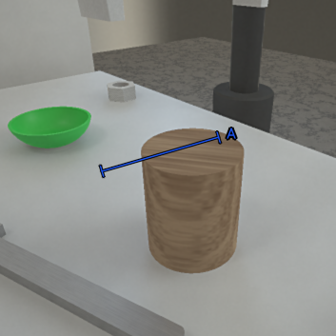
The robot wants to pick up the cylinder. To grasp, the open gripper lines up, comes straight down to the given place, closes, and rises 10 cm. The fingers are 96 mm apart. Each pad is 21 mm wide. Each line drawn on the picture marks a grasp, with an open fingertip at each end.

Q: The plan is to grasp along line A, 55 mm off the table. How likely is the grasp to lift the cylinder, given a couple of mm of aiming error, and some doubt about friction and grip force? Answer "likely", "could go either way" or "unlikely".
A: unlikely
